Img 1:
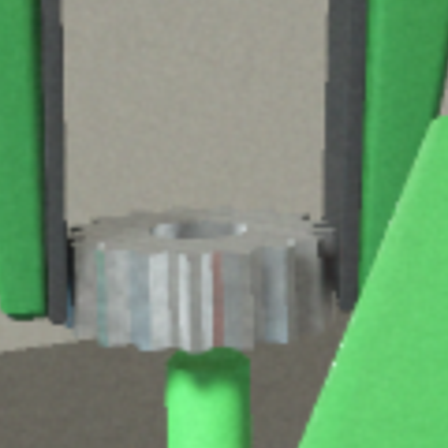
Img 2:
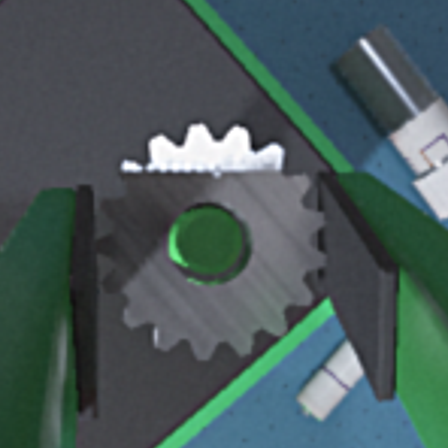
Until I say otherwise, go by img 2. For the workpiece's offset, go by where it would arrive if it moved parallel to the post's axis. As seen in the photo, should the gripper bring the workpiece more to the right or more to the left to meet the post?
It should bring it more to the right.
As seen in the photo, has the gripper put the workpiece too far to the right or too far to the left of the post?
It has put it too far to the left.
